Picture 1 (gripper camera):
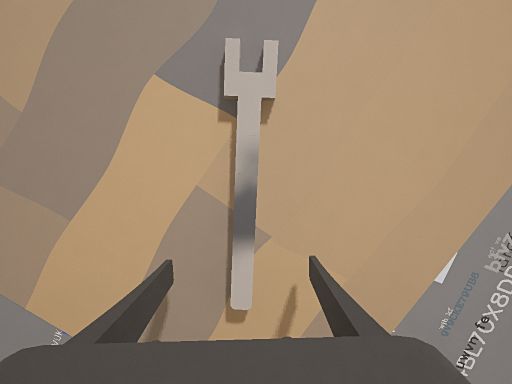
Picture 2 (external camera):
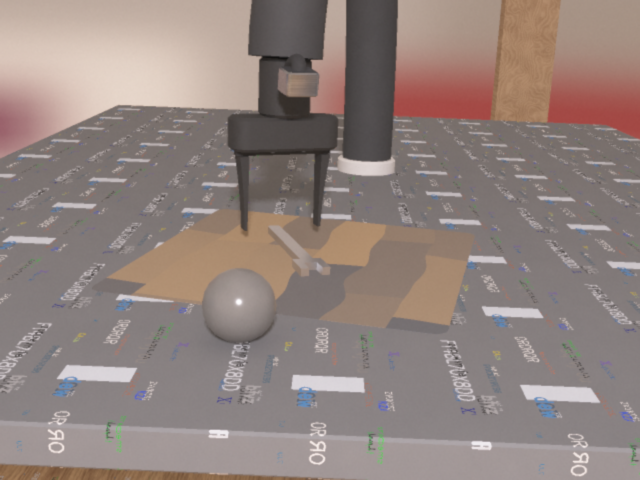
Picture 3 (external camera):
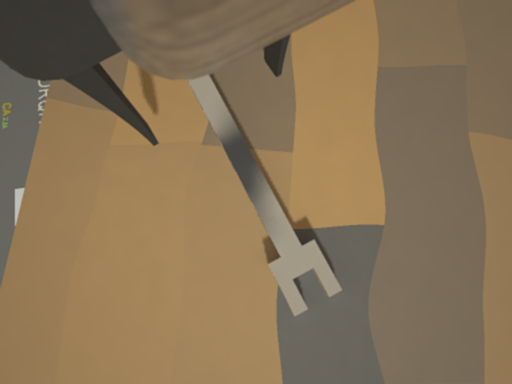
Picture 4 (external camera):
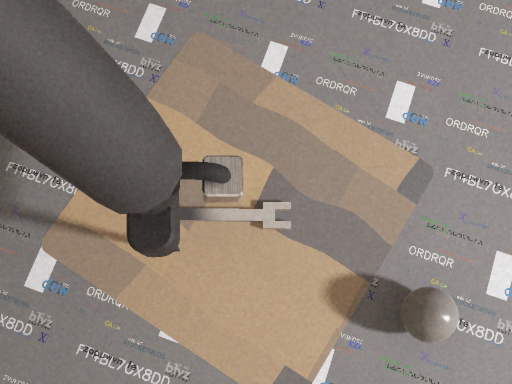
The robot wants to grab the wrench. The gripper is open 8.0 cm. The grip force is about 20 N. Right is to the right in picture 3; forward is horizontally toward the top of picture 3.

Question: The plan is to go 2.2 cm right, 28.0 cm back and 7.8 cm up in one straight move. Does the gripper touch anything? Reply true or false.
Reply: false
